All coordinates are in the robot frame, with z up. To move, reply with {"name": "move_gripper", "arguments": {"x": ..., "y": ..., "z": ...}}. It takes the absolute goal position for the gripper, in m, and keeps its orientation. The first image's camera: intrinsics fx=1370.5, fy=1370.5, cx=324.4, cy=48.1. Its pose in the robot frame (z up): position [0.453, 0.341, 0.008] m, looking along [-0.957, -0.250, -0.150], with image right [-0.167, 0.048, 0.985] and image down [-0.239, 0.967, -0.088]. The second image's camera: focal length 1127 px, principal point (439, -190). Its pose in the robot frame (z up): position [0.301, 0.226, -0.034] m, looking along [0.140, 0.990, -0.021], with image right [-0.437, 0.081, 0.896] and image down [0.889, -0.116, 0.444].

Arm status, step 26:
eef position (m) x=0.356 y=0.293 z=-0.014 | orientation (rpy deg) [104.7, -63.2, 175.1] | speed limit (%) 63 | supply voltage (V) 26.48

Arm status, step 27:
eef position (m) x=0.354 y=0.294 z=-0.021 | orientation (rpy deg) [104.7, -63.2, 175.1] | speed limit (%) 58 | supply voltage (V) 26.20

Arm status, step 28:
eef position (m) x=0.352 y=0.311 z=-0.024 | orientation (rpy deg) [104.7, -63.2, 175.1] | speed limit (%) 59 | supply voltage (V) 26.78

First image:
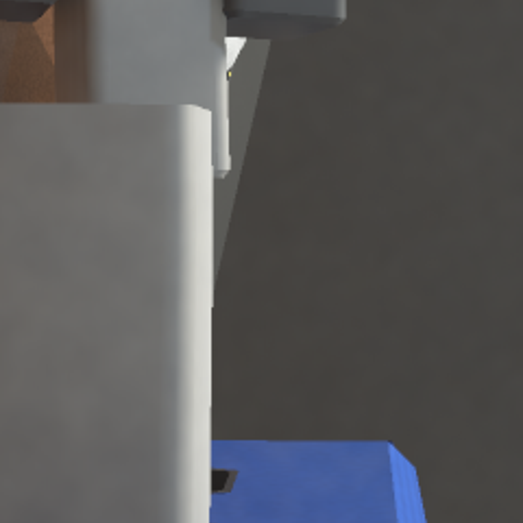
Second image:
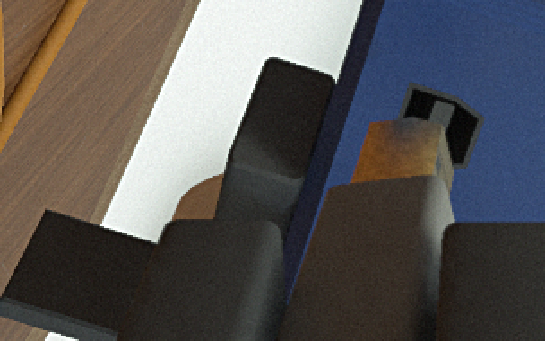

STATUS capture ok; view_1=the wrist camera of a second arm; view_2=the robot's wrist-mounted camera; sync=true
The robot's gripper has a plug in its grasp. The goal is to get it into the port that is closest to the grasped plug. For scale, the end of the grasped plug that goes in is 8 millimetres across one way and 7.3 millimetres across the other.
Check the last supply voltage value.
26.78 V

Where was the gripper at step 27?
x=0.354 y=0.294 z=-0.021

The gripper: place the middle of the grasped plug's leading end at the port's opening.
{"name": "move_gripper", "arguments": {"x": 0.353, "y": 0.322, "z": -0.022}}
